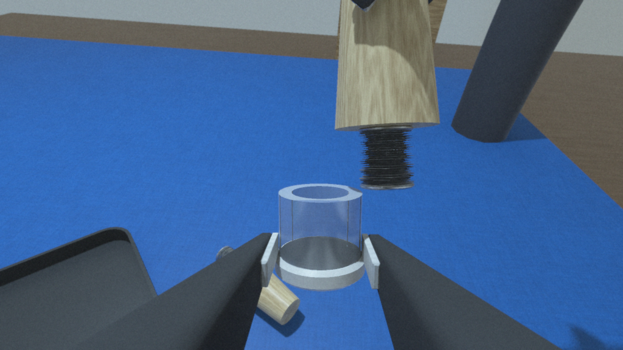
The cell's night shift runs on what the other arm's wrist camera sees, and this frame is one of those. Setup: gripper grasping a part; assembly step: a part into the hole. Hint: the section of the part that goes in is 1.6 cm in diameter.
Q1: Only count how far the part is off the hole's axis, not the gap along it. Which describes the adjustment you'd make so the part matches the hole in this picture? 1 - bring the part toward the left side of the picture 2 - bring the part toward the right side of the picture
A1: 1
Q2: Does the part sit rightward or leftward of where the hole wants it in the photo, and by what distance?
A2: Rightward, 19.0 mm
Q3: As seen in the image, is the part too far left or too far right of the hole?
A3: Too far right
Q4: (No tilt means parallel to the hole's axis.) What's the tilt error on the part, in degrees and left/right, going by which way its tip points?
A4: 3° right
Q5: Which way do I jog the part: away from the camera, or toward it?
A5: toward
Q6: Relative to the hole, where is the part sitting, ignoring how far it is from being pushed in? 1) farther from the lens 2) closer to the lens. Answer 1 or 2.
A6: 1
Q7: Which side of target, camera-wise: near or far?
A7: Far.
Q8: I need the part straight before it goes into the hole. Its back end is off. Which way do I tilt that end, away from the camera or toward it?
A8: Toward the camera.
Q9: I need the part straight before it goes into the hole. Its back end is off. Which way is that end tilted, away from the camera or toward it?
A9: Away from the camera.
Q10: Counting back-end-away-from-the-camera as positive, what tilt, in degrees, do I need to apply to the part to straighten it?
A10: -5 degrees
